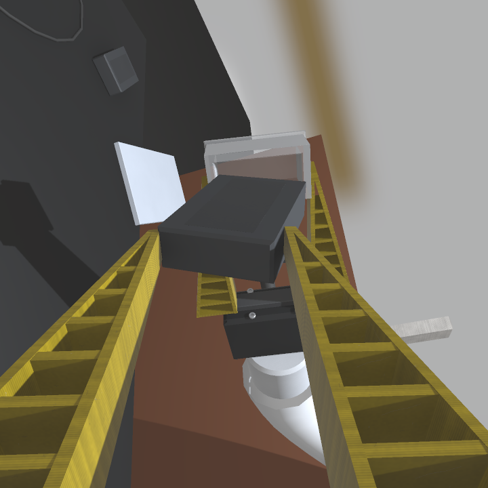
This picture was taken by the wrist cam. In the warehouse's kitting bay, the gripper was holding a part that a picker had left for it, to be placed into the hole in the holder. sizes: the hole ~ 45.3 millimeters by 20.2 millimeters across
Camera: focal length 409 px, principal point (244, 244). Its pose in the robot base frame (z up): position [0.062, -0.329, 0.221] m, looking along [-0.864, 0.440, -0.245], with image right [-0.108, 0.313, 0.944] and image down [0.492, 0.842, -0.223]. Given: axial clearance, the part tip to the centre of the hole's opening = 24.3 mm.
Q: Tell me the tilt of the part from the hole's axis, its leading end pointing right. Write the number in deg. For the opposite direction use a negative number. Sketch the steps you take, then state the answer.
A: Leading end at (261, 193)
50 mm back along its center line: (227, 238)
If it were straight, that would be at (270, 241)
The difference has a component of 42.2 px left
At about 2.74 px/mm, that's 42.2 / 2.74 = 15.4 mm
Its back end leans asin(15.4 / 50) = 18° that way, so its leading end points right
So: 18
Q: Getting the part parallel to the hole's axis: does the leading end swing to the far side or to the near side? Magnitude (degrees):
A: near side, 4 deg
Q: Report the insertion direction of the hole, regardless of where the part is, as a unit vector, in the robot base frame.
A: [-0.99, 0.00, -0.14]
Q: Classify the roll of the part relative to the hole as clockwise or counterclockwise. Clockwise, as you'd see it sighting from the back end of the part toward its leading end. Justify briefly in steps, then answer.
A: Across its leading end, its midline runs from (223, 190) to (302, 197)
Matched to the hole, that would run from (223, 193) to (302, 193)
So it's rolled about 5° clockwise
So: clockwise
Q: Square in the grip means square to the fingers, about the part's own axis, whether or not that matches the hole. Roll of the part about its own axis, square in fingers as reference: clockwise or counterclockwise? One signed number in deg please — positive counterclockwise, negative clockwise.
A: 0
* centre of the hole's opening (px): (259, 177)
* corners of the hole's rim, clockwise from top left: (213, 163), (301, 154), (303, 191), (218, 200)
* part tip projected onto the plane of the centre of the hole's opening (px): (259, 177)
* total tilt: 18 deg
